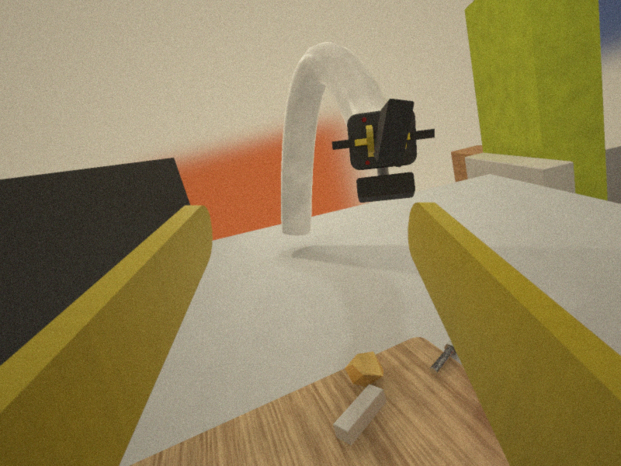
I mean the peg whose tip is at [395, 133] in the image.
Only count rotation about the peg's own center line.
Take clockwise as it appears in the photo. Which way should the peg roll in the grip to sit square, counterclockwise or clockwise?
counterclockwise
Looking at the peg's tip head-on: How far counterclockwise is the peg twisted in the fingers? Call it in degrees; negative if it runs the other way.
-14
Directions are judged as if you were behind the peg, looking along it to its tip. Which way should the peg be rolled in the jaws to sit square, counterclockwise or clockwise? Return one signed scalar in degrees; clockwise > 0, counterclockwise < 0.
+14
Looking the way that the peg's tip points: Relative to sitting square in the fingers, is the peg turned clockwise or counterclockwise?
counterclockwise
